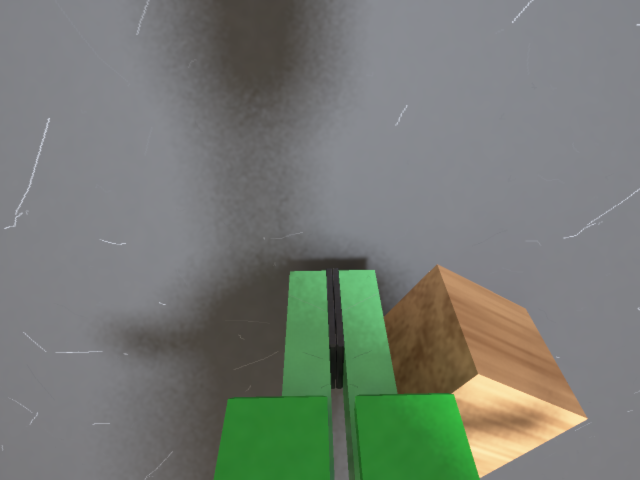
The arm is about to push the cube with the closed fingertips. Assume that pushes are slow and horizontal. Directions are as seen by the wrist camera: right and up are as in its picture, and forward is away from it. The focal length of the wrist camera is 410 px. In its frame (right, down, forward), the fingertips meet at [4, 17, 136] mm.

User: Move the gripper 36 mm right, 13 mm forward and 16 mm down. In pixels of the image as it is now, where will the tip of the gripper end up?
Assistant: [429, 329]

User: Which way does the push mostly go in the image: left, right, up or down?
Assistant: right

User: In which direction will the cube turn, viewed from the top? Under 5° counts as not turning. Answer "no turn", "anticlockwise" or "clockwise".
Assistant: no turn
